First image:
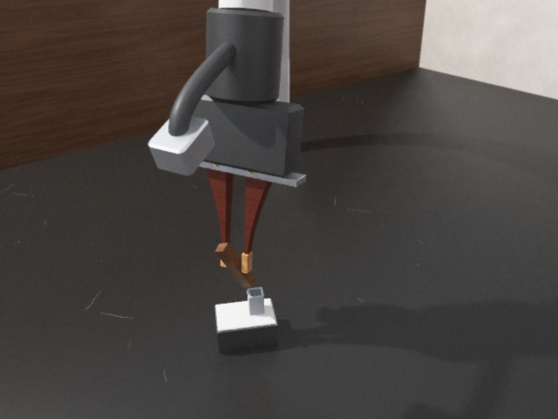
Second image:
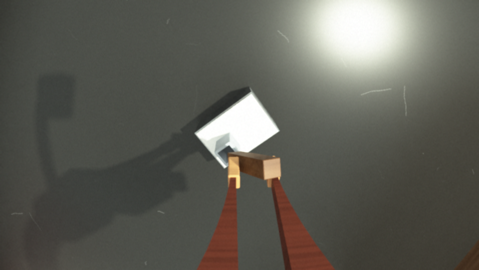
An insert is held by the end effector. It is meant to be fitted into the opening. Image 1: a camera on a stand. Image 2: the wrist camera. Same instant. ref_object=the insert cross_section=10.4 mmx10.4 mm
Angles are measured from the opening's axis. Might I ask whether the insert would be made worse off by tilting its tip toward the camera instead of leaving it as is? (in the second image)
No
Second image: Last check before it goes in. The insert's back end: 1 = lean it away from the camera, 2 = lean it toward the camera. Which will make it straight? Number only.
1
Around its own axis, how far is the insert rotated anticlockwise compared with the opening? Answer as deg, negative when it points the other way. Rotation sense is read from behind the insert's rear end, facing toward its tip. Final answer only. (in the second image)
-36
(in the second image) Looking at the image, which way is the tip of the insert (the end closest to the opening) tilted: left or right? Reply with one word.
left
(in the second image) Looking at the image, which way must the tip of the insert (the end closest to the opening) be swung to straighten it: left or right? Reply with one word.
right
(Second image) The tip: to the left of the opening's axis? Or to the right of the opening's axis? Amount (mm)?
5 mm right
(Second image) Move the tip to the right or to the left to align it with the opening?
left
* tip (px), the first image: [250, 283]
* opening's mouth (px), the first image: [255, 292]
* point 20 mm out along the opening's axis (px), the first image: [254, 275]
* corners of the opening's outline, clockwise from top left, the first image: [249, 289], [260, 288], [261, 295], [250, 296]
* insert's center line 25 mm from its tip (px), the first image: [236, 266]
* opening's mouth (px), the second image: [227, 154]
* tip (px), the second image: [234, 159]
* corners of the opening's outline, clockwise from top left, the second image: [217, 153], [229, 144], [238, 155], [226, 163]
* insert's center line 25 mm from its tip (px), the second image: [250, 163]
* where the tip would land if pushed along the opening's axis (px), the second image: [234, 153]
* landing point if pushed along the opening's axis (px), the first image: [250, 291]
